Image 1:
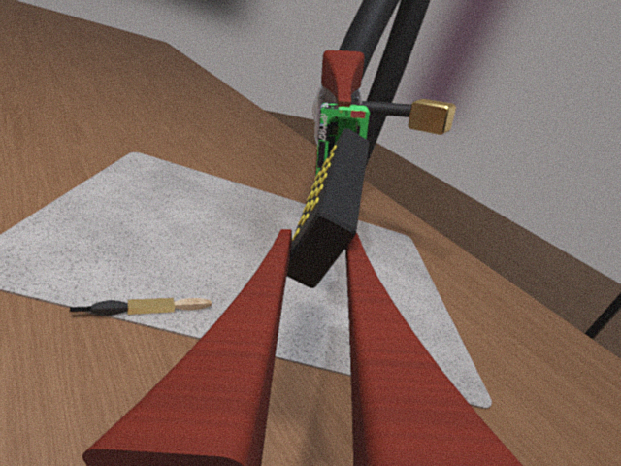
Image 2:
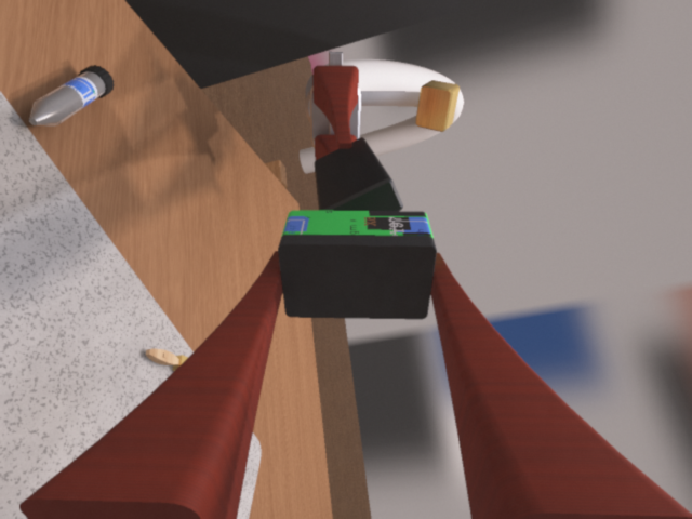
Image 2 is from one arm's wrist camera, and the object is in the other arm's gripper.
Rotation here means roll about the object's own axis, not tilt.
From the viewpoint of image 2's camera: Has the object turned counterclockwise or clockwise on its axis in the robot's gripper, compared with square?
counterclockwise
